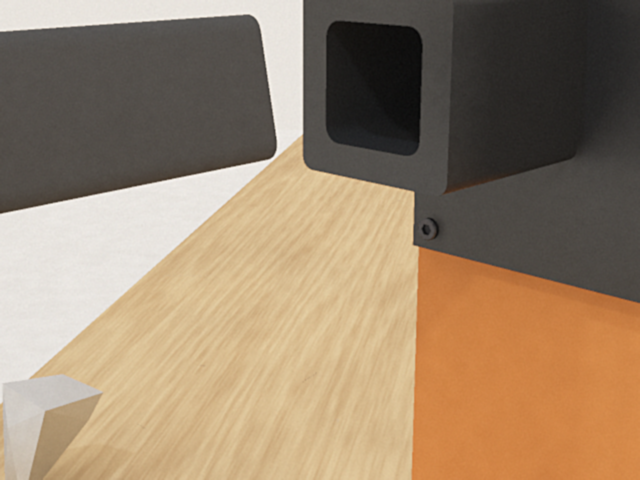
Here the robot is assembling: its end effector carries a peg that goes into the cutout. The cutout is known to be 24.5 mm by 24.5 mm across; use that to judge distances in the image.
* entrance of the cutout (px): (371, 87)
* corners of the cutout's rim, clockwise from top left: (326, 19), (423, 26), (419, 158), (325, 141)
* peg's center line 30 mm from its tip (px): (68, 114)
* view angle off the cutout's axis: 42 deg
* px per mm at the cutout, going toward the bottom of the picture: 5.2
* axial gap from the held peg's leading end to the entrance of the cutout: 38 mm
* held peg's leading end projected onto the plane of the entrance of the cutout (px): (371, 72)
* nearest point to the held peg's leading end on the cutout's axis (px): (222, 109)
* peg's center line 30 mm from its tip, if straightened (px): (68, 114)
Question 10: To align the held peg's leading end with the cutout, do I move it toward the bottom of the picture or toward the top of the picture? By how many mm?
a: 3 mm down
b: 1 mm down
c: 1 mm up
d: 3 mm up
a
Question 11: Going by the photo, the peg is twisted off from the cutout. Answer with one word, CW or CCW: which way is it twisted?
CCW
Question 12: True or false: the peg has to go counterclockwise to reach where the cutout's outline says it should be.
False.
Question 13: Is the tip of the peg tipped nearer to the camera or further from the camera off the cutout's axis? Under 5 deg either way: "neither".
neither
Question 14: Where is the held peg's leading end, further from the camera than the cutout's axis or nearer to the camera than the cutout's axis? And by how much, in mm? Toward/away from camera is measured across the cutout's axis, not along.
nearer, 1 mm
